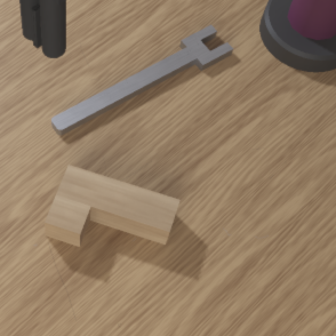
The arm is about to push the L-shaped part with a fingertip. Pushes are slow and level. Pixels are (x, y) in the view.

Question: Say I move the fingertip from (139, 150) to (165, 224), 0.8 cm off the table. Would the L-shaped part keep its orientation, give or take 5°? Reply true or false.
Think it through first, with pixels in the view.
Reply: In the view, it goes mostly down.
The center of mass is at (106, 208).
The push's line passes right of the center of mass.
Pushing down, right of the center of mass, turns it clockwise.
Answer: false
